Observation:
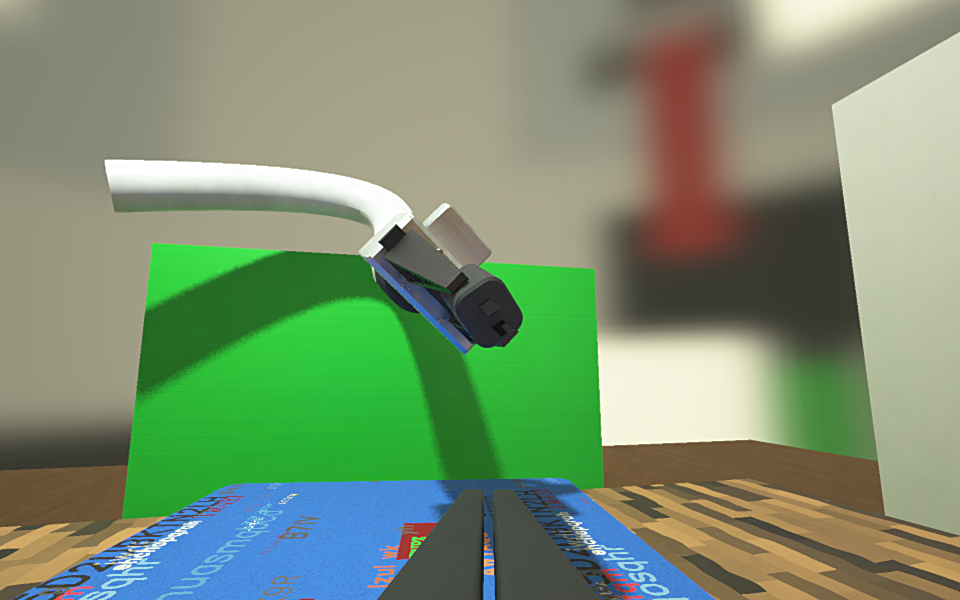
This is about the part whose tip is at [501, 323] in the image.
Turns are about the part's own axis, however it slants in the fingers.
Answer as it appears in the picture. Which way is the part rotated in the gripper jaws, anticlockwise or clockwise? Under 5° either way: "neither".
Clockwise
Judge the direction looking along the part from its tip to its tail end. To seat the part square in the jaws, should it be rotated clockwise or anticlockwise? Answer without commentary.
Anticlockwise
